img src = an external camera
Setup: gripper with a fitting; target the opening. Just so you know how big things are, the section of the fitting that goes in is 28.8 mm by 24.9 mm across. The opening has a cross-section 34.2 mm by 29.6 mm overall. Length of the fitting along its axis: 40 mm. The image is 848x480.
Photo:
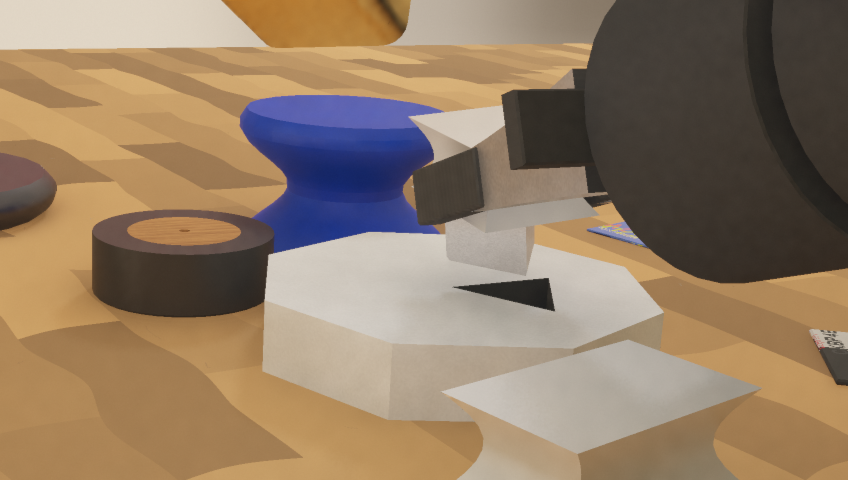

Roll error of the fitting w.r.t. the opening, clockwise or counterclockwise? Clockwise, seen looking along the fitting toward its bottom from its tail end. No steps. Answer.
Clockwise

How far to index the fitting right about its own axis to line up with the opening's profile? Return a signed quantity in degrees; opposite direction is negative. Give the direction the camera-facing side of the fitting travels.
7

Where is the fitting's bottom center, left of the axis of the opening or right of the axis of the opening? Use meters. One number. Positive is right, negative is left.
-0.0053

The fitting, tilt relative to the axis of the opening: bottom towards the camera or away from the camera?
Away

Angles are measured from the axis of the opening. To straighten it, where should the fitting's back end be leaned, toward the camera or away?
It should be leaned away from the camera.

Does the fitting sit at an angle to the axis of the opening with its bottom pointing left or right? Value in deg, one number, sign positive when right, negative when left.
6

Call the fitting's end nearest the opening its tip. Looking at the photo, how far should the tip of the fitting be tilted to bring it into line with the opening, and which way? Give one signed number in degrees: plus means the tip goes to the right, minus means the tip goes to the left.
-6°
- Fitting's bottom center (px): [502, 260]
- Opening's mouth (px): [518, 291]
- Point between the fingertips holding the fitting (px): [489, 194]
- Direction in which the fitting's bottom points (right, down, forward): [0.04, 0.96, 0.29]
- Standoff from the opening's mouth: 0.0083 m
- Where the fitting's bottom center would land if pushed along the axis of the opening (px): [500, 287]
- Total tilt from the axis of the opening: 6°
